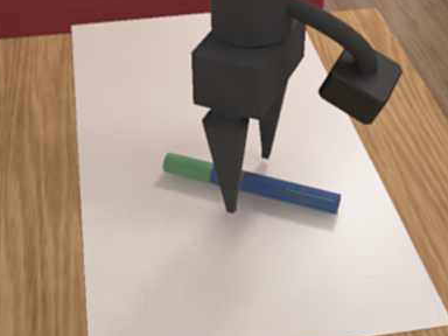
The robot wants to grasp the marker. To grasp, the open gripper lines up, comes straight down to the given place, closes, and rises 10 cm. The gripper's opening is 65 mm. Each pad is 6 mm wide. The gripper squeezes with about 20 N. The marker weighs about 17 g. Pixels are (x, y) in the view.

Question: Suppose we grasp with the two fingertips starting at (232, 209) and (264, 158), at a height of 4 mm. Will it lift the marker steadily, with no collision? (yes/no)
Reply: yes
